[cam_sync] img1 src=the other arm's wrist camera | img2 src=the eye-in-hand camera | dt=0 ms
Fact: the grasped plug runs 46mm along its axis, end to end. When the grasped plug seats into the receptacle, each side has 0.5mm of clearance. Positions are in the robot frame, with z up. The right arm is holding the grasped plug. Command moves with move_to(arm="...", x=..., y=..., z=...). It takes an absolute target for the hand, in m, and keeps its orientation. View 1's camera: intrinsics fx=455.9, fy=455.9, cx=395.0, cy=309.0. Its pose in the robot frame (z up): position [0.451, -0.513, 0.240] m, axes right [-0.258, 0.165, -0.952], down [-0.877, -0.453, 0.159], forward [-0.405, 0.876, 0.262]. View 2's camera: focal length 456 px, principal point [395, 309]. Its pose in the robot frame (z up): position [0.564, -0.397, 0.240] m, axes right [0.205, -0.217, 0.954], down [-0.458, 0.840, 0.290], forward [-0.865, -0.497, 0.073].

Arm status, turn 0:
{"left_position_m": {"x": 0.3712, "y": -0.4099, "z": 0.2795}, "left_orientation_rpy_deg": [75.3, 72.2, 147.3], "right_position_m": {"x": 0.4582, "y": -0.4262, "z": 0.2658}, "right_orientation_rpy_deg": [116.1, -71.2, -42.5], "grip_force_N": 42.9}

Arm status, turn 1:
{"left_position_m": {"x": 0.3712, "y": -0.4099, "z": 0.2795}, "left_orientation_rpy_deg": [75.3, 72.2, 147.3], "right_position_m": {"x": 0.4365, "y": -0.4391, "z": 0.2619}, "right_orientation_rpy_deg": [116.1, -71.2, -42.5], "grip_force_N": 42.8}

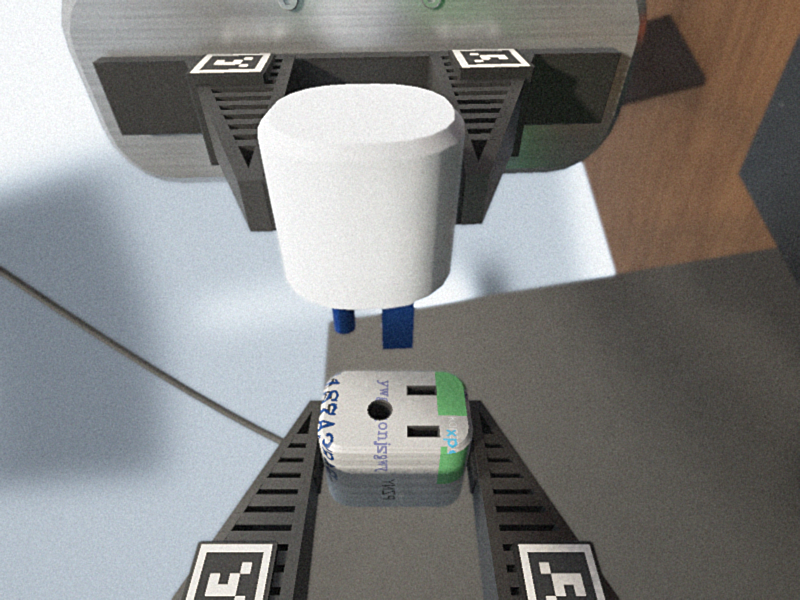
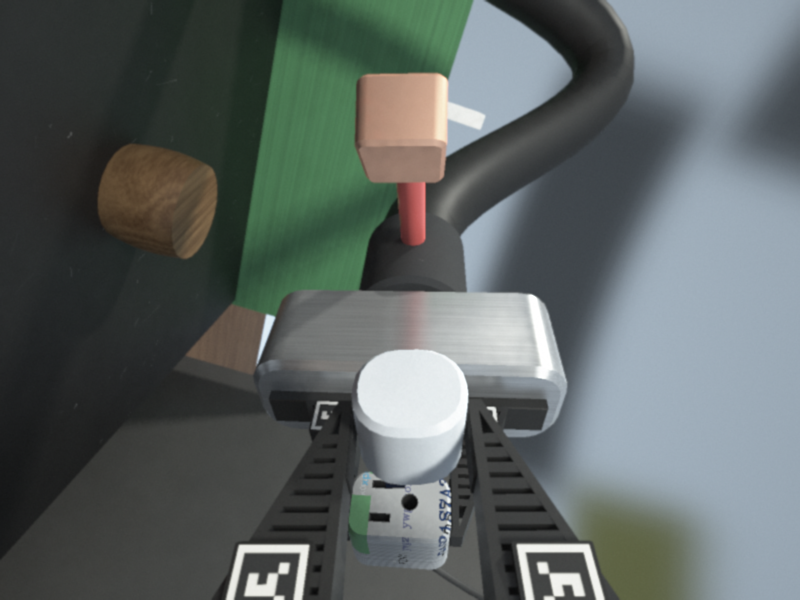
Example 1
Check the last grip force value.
42.8 N

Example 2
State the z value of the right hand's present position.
0.2619

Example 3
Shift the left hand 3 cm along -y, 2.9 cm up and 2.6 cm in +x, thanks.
move_to(arm="left", x=0.3972, y=-0.4399, z=0.3085)
